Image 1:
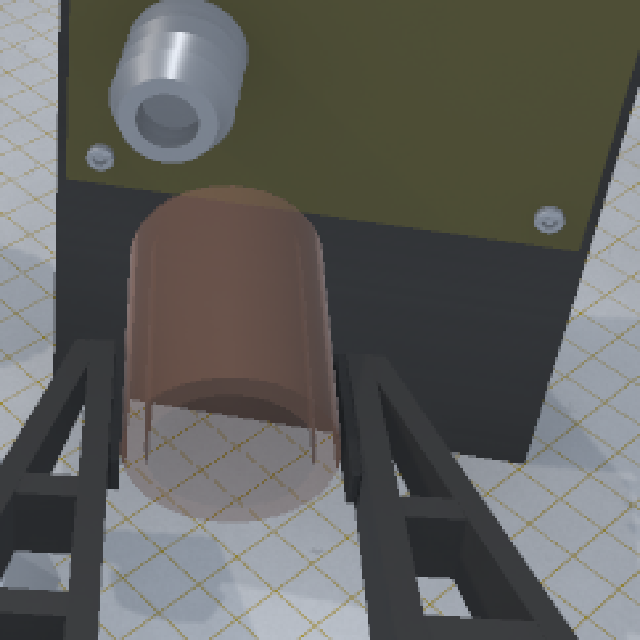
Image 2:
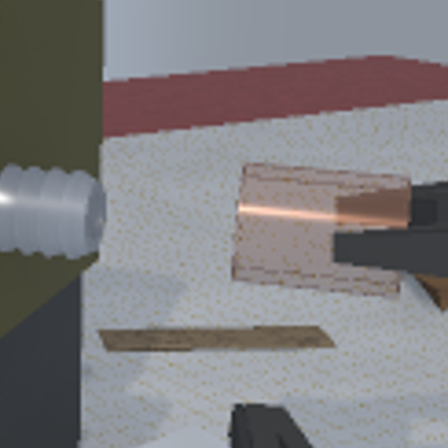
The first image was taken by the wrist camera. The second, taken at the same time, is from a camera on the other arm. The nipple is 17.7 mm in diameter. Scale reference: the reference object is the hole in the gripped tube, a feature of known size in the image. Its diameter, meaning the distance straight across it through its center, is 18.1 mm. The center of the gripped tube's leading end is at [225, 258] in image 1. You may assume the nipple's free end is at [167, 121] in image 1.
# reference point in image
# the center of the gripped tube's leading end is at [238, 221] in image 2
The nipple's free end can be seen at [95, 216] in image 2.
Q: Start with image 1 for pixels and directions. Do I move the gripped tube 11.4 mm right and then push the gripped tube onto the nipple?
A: Not yet. That move goes the wrong way. Swing the gripped tube's rear end 9° left, pivoting on its leading end. Shift the gripped tube 11.4 mm left. Then push it straight on.
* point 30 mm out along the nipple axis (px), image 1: [127, 259]
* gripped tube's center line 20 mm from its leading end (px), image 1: [228, 378]
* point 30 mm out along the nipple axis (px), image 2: [248, 231]
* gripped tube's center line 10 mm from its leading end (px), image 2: [291, 226]
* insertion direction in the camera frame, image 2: [-0.91, -0.10, 0.41]
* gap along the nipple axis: 25.6 mm
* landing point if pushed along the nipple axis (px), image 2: [113, 209]
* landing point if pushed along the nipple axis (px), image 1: [249, 139]
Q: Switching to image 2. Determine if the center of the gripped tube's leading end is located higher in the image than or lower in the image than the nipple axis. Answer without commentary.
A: higher
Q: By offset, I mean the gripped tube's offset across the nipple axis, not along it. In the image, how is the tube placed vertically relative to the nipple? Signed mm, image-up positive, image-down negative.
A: +1.7 mm
